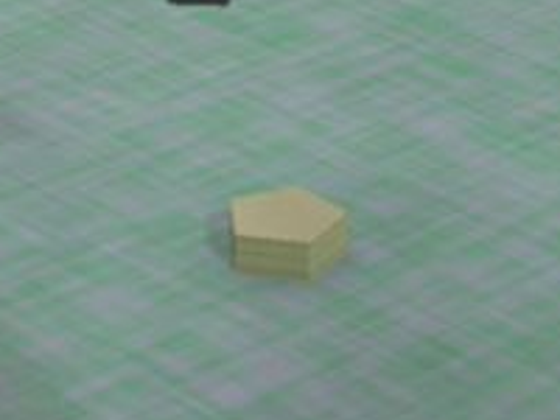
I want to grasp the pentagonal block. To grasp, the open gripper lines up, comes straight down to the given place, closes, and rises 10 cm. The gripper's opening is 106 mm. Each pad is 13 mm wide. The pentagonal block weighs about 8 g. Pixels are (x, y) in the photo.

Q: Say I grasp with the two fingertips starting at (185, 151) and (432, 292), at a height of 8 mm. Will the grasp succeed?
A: Yes.
